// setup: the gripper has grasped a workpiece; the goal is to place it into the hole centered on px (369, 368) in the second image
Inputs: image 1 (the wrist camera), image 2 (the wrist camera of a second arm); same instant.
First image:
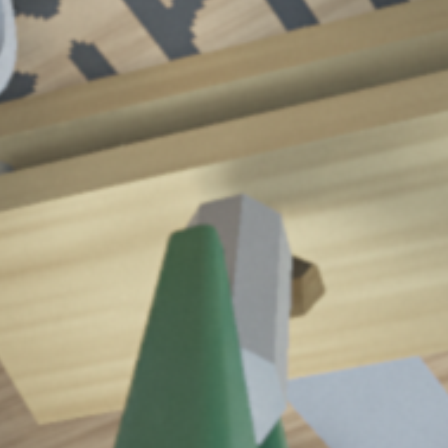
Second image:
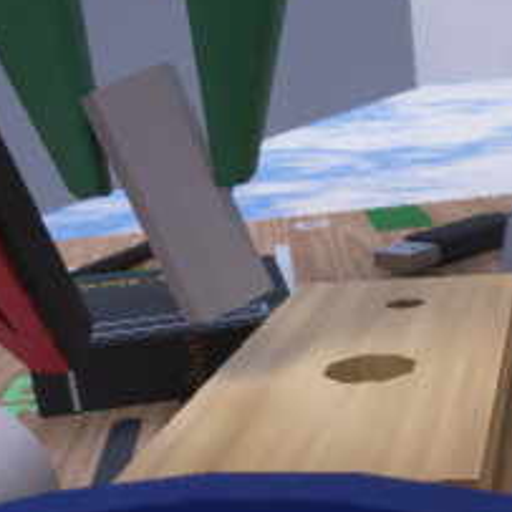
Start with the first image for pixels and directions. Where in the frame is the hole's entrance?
(273, 288)

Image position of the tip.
(235, 244)

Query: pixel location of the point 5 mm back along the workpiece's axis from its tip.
(232, 267)

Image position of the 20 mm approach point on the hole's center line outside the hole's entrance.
(280, 425)

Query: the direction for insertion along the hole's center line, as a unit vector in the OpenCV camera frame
[0.04, -0.76, 0.64]

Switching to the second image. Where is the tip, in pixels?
(230, 305)

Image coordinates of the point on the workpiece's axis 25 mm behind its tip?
(140, 111)

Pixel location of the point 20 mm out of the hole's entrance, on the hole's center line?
(353, 207)

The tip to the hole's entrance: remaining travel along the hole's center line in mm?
8.9 mm

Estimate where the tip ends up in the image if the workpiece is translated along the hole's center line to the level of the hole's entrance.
(240, 373)

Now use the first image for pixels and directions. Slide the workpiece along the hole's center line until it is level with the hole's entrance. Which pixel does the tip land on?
(233, 185)

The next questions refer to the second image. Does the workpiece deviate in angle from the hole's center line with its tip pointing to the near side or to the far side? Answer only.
Near side

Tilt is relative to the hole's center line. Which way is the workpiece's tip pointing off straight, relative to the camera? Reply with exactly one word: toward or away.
toward

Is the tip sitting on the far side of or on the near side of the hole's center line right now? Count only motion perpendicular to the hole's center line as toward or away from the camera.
Far side

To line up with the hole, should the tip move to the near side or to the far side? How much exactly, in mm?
Near side, 4.0 mm

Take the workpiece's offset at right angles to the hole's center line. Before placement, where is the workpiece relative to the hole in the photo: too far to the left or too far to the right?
It's too far to the left.

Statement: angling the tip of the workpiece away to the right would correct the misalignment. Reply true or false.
false

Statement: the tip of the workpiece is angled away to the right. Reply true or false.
true

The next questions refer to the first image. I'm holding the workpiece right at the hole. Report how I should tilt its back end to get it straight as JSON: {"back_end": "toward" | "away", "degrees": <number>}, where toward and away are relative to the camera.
{"back_end": "away", "degrees": 18}

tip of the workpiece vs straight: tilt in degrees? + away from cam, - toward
+18°

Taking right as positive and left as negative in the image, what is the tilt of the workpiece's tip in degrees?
3°

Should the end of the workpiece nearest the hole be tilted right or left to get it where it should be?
left
